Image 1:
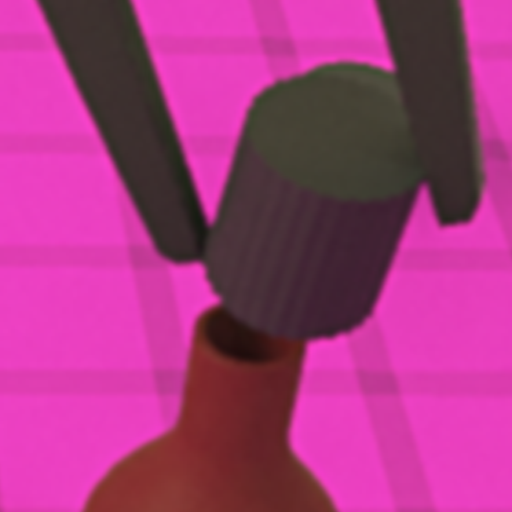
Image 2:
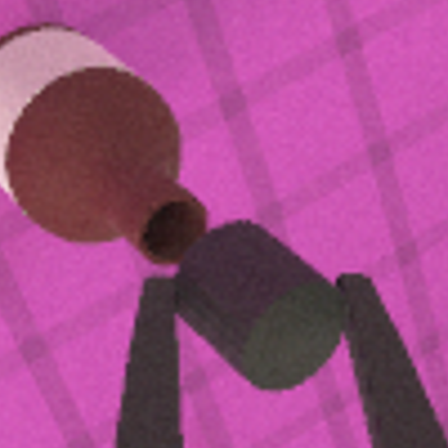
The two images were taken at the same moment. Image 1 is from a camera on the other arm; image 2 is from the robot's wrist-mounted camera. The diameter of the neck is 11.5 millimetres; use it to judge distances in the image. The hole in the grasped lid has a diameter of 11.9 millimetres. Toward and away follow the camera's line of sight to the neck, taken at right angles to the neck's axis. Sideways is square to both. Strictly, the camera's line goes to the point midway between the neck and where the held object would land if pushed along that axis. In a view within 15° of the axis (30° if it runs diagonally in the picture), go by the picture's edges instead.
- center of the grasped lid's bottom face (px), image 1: [290, 276]
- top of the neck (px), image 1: [250, 333]
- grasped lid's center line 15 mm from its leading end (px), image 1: [331, 156]
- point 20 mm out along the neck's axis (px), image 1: [281, 162]
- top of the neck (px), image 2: [174, 230]
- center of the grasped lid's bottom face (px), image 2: [223, 273]
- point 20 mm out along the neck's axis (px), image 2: [239, 292]
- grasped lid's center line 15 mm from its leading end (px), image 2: [285, 328]
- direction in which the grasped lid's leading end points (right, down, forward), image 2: [-0.49, -0.40, 0.77]
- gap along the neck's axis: 9.7 mm
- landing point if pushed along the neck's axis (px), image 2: [192, 245]
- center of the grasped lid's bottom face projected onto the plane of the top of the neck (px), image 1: [275, 357]

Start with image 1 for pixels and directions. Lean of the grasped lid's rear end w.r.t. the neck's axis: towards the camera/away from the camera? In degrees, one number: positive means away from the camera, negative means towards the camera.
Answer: -6

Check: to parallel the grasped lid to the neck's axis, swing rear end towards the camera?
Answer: no

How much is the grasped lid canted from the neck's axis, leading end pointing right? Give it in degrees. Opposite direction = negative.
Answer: -6

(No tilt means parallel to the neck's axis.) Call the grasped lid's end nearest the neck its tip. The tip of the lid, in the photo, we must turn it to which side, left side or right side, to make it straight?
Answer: right

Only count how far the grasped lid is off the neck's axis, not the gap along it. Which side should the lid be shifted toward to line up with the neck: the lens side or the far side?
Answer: the far side

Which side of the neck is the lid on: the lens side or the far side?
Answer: the lens side

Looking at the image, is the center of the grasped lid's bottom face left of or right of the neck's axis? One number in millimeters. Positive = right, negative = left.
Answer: 2.8

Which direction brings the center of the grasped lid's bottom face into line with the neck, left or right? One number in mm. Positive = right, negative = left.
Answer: -2.8

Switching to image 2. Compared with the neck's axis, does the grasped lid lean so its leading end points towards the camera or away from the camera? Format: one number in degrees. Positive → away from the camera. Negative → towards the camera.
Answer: -8

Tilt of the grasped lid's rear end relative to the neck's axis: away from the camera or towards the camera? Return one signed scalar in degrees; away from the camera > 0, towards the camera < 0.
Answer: 8

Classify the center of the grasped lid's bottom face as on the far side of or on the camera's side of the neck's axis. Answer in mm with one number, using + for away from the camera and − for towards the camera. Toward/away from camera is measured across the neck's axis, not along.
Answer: 4.2

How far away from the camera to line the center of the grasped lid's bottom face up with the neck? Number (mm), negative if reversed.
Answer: -4.2
